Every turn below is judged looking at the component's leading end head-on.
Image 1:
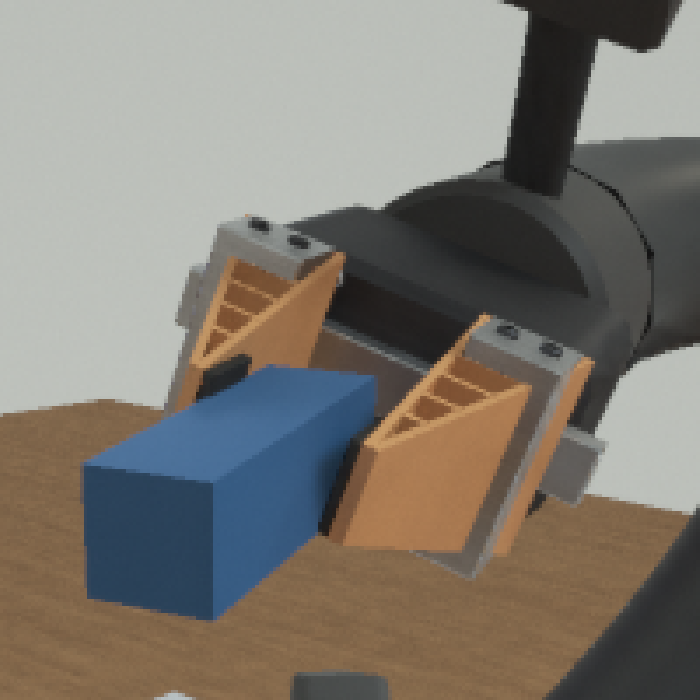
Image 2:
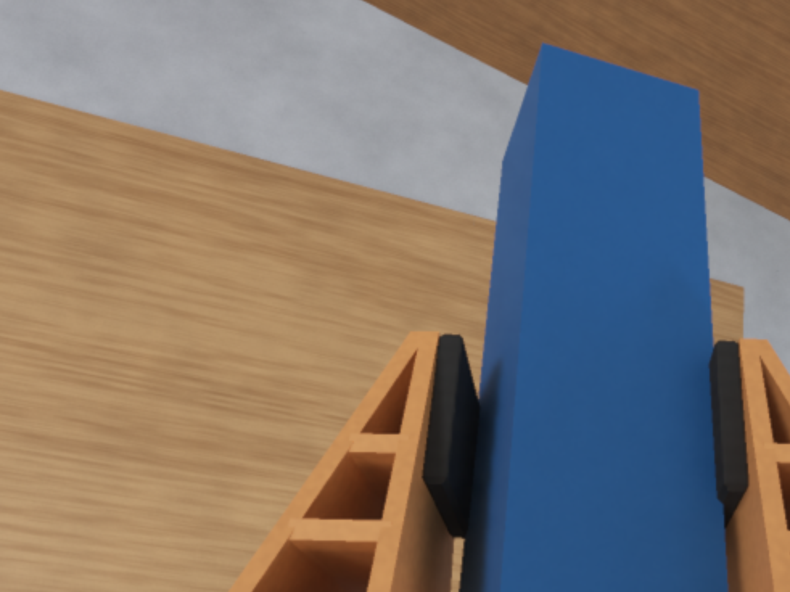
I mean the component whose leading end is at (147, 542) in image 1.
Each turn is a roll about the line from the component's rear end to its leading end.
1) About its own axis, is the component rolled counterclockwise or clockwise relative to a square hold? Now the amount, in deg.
counterclockwise, 18 degrees

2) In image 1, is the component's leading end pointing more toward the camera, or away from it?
toward
